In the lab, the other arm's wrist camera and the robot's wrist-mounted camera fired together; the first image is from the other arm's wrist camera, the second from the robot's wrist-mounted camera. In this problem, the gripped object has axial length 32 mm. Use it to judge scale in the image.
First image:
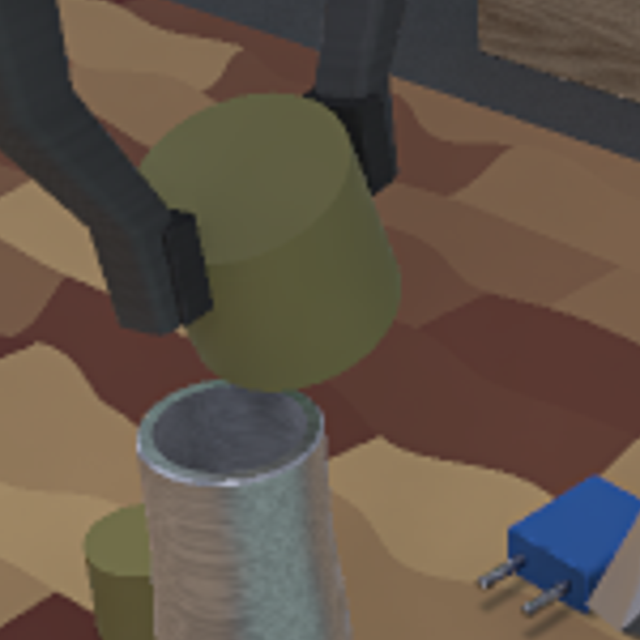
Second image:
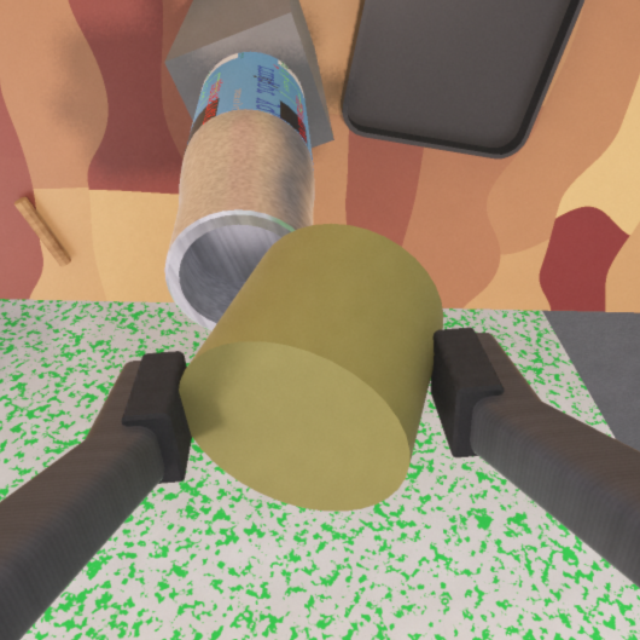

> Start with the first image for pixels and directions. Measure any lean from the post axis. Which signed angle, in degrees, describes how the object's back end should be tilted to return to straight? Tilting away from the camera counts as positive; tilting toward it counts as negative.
+16°
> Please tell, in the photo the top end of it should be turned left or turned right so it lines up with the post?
right
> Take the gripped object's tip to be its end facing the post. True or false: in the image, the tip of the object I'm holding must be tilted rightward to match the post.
False
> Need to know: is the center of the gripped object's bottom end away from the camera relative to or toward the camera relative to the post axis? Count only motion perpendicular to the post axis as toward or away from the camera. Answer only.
Away
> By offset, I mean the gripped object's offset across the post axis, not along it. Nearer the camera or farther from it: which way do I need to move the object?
Nearer the camera.
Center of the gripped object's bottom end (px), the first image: (296, 305)
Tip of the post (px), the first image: (229, 427)
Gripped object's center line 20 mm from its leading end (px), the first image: (260, 225)
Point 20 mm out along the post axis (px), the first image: (217, 322)
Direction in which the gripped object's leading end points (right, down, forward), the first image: [0.24, 0.63, 0.74]
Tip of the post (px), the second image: (242, 280)
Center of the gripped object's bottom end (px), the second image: (346, 308)
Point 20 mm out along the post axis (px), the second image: (238, 344)
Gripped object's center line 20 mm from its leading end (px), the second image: (313, 382)
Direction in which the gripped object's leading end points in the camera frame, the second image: [0.29, -0.62, 0.73]
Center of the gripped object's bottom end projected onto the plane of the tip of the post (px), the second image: (340, 271)
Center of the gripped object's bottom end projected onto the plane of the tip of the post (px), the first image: (301, 369)
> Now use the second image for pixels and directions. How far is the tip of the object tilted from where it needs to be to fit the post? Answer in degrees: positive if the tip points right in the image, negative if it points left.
+21°
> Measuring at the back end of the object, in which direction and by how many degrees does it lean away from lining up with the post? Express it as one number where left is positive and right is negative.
+21°
